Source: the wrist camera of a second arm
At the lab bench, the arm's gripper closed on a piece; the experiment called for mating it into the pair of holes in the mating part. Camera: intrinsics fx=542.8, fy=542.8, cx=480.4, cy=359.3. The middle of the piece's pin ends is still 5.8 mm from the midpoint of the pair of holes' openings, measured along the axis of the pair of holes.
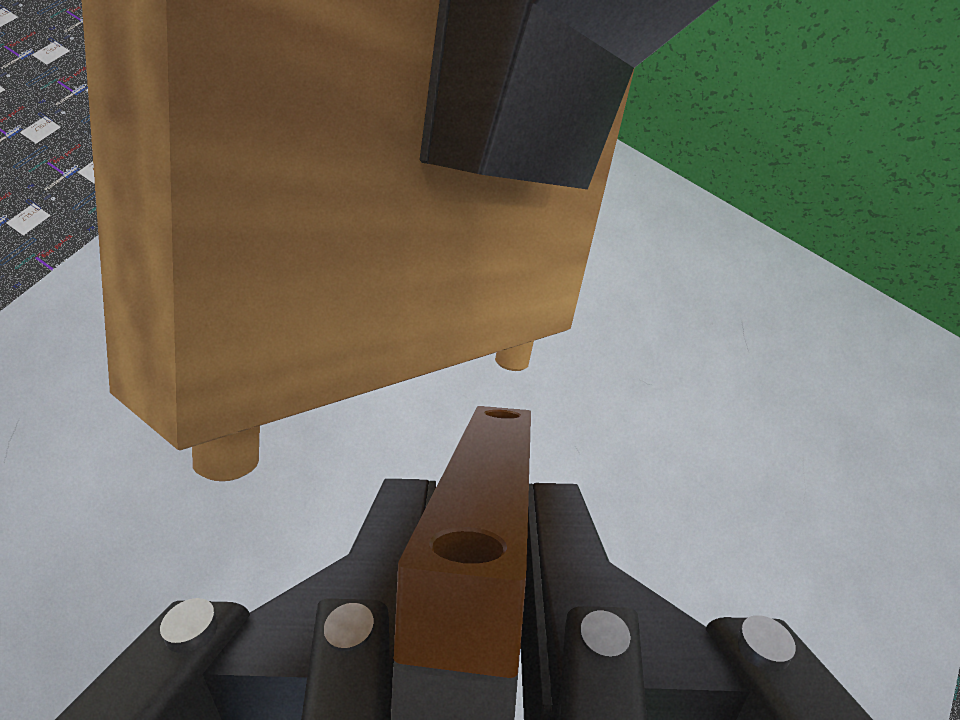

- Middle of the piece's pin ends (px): (407, 402)
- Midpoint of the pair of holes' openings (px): (491, 456)
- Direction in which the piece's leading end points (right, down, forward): [-0.17, 0.92, 0.35]
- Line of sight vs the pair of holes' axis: 73°
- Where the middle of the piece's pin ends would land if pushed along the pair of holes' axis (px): (405, 447)

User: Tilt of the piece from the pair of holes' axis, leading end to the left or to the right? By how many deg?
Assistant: Left, 6°

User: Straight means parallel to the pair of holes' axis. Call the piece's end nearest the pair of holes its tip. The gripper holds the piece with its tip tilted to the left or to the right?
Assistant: The tip is tilted to the left.

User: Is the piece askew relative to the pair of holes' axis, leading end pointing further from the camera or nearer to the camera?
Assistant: Further

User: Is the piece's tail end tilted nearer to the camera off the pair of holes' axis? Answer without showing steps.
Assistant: Yes

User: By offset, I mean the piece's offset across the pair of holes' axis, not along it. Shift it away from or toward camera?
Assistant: Toward

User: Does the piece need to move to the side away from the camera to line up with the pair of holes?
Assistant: No

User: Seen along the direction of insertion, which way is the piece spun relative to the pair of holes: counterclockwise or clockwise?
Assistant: It's spun clockwise.
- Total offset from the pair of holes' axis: 11 mm
